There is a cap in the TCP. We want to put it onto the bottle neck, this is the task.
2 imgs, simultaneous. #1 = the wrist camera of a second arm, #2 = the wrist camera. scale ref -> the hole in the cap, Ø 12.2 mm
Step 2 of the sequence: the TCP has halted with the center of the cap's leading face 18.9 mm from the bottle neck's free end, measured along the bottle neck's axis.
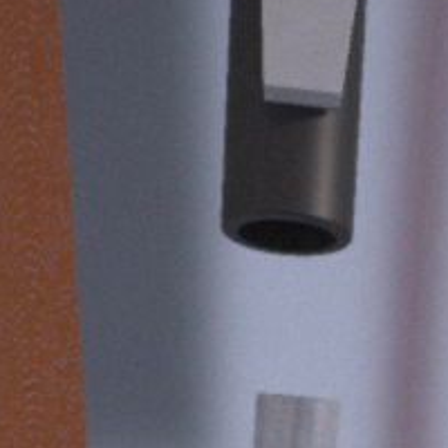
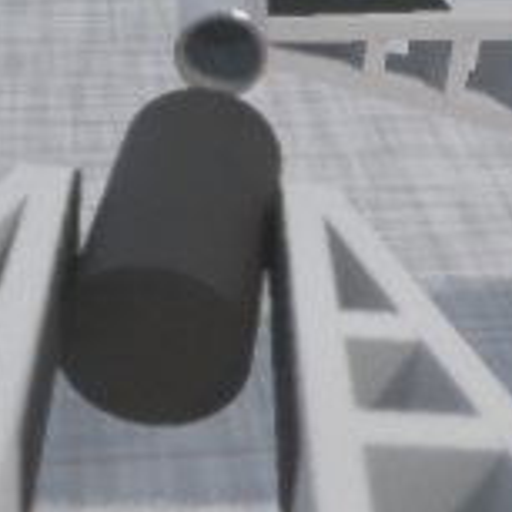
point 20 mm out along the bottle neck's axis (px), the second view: (221, 138)
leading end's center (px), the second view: (202, 158)
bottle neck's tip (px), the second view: (221, 55)
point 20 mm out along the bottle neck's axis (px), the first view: (312, 226)
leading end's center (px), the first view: (286, 236)
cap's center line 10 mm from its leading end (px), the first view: (291, 150)
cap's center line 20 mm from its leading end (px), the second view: (173, 270)

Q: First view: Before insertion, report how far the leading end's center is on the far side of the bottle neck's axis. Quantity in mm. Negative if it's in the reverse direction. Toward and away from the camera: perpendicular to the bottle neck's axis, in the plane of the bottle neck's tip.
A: +2

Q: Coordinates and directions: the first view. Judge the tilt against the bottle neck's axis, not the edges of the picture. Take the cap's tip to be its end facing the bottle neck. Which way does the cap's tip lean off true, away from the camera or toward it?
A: Toward
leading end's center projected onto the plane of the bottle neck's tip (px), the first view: (275, 395)
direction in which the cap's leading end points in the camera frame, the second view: [0.08, -0.52, 0.85]
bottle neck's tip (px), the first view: (299, 397)
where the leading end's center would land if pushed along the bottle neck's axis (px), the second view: (205, 78)
